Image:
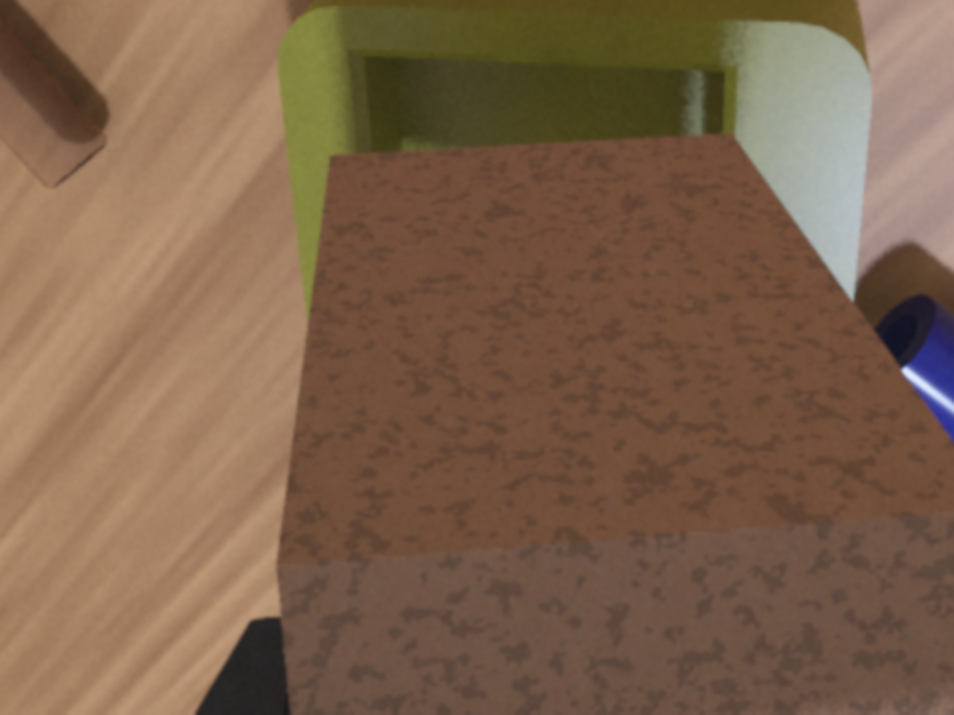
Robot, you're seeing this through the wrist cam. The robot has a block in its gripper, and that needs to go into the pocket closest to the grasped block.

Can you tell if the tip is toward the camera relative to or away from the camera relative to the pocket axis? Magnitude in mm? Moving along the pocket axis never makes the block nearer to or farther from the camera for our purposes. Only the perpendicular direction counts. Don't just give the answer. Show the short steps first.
Tip at (537, 324), pocket at (541, 228)
Gap along the axis ≈ 27.7 mm
Pushed straight in, it lands at (565, 229)
Its miss has a component of 6.1 px toward the camera
Scale that way ≈ 5.13 px/mm
Offset = 6.1 / 5.13 = 1.2 mm
=> toward, 1.2 mm
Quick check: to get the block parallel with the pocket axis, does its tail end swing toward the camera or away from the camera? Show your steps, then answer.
Tip at (537, 324)
50 mm back along its center line: (583, 539)
If it were straight, that would be at (464, 576)
The difference has a component of 58.5 px toward the camera
At about 6.61 px/mm, that's 58.5 / 6.61 = 8.9 mm
Its tail end leans asin(8.9 / 50) = 10° that way, so its tip points away from the camera
=> away
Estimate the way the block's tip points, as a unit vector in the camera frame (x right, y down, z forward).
[-0.09, -0.32, 0.94]
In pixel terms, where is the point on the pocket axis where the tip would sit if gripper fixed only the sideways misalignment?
(511, 323)
